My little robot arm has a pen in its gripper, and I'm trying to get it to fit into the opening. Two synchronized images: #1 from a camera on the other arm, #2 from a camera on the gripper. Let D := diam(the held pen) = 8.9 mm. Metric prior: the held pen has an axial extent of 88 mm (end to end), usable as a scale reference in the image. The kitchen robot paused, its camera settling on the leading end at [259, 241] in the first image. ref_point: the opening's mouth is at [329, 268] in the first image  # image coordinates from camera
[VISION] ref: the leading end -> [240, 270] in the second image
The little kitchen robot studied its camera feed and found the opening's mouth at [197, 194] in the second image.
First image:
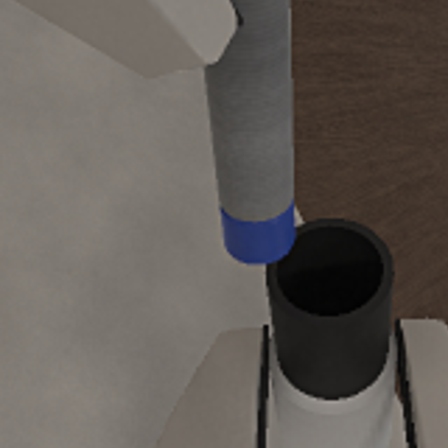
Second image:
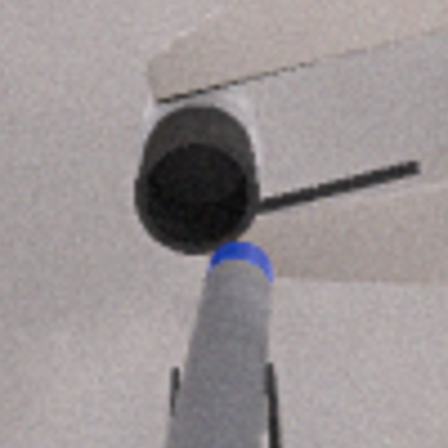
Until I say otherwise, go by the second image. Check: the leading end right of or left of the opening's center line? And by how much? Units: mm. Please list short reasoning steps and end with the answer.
Leading end at [240, 270], opening at [197, 194]
Gap along the axis ≈ 12.0 mm
Pushed straight in, it lands at [238, 243]
Its miss has a component of 40.4 px right
Scale that way ≈ 6.83 px/mm
Offset = 40.4 / 6.83 = 5.9 mm
=> right, 5.9 mm
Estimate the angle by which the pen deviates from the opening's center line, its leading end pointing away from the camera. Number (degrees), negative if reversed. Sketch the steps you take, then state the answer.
If it were straight, the pen would be seen about 19° from end-on
It's seen about 18° from end-on
Its tail end leans 19 - 18 = 1° toward the camera, so its leading end points away from the camera
=> 1
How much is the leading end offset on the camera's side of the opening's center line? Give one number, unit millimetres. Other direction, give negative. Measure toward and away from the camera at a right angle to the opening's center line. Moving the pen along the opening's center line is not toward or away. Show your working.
The second image: leading end at [240, 270], opening at [197, 194]
The first image: leading end at [259, 241], opening at [329, 268]
Let g be the gap along the axis, d the offset away from the second image's camera, and s the offset to the right in the second image
s ≈ 5.9 mm
In the second image it looks 10.0 mm out along the axis: 0.27 g + 0.96 d - 0.06 s = 10.0
In the first image it looks 3.8 mm out along the axis: 0.57 g + 0.23 d - 0.79 s = 3.8
Solving: g = 11.8 mm, d = 7.5 mm
=> -7.5
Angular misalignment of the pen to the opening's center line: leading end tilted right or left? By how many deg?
right, 4°
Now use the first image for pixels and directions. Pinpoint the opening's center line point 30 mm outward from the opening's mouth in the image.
[324, 116]
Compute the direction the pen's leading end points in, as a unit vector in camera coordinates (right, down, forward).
[-0.05, 0.77, 0.63]
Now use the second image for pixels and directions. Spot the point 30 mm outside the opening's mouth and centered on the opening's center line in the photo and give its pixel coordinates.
[193, 263]
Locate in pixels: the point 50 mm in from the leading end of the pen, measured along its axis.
[214, 441]
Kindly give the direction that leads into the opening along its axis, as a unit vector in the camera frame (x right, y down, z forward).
[-0.05, -0.14, 0.99]
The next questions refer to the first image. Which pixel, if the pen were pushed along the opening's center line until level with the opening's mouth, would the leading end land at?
[267, 294]
